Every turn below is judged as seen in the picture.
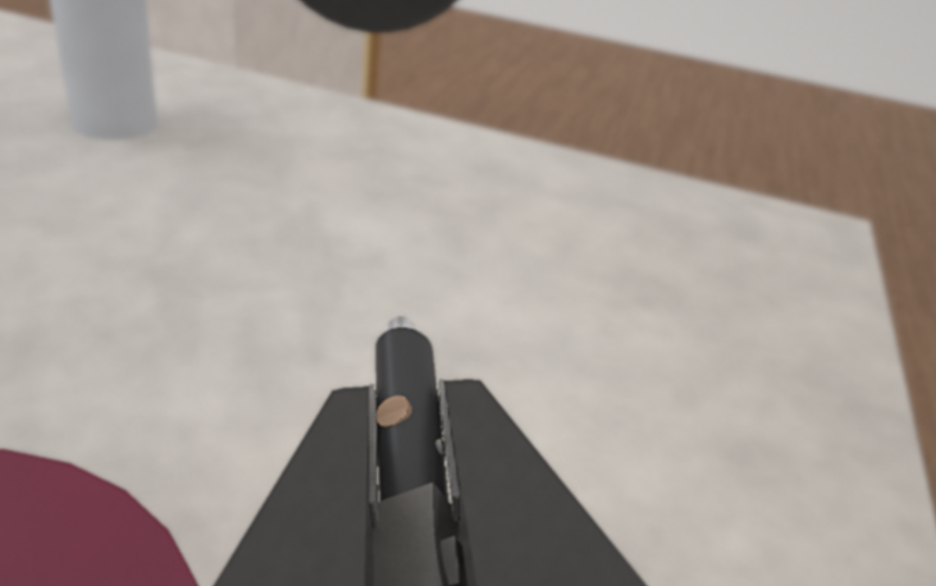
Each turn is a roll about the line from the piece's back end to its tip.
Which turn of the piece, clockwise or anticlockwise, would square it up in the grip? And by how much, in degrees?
25° clockwise
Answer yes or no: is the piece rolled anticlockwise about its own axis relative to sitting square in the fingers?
yes
